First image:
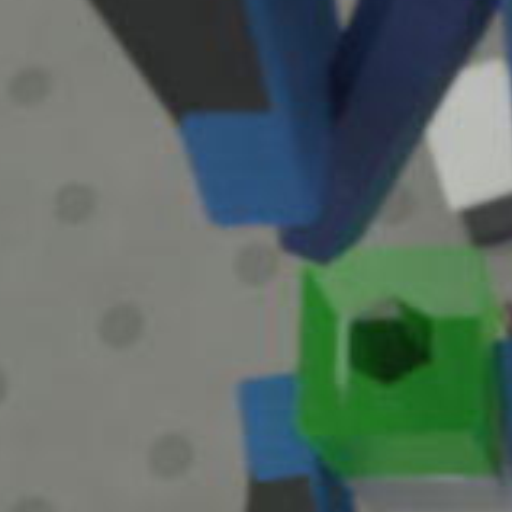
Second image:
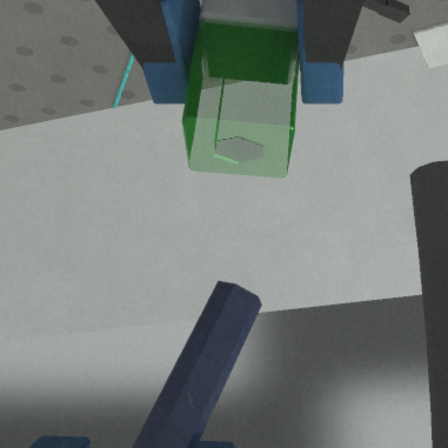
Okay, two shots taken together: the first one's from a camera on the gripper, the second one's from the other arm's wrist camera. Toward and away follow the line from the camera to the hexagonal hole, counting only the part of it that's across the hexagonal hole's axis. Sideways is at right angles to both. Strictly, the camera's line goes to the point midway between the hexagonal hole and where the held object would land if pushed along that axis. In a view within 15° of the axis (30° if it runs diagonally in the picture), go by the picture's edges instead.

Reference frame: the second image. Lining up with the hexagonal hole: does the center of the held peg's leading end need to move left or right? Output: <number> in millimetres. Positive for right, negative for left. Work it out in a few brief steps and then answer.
Leading end at (240, 292), hexagonal hole at (238, 151)
Gap along the axis ≈ 25.0 mm
Pushed straight in, it lands at (253, 161)
Its miss has a component of 15.7 px right
Scale that way ≈ 5.37 px/mm
Offset = 15.7 / 5.37 = 2.9 mm
Final answer: -2.9

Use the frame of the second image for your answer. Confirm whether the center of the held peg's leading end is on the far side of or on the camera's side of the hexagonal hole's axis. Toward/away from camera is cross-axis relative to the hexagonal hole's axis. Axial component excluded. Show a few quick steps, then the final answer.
The second image: leading end at (240, 292), hexagonal hole at (238, 151)
The first image: leading end at (316, 222), hexagonal hole at (389, 338)
Let g be the gap along the axis, d the offset away from the second image's camera, and s the offset to the right in the second image
s ≈ 2.9 mm
In the second image it looks 23.8 mm out along the axis: 0.89 g + 0.46 d - 0.01 s = 23.8
In the first image it looks 12.4 mm out along the axis: 0.33 g + 0.82 d + 0.47 s = 12.4
Solving: g = 25.0 mm, d = 3.4 mm
Final answer: Far side

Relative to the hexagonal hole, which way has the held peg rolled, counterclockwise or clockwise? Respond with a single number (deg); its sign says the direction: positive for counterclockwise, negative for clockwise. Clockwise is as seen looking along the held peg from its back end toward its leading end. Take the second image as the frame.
12

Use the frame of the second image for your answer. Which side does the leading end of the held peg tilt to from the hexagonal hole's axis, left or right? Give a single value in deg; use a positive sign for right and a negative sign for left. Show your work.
Leading end at (240, 292)
20 mm back along its center line: (181, 412)
If it were straight, that would be at (227, 423)
The difference has a component of 46.8 px left
At about 6.63 px/mm, that's 46.8 / 6.63 = 7.1 mm
Its back end leans asin(7.1 / 20) = 21° that way, so its leading end points right
Final answer: 21

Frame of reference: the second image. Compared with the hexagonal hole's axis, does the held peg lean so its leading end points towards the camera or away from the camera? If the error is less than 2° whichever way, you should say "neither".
neither
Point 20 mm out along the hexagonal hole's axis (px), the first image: (355, 276)
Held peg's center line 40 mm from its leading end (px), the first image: (412, 31)
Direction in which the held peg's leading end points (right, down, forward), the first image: [-0.33, 0.26, 0.91]
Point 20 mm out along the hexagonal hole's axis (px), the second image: (226, 256)
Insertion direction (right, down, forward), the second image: [0.02, -0.87, 0.50]
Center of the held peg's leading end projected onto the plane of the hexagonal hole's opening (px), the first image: (363, 306)
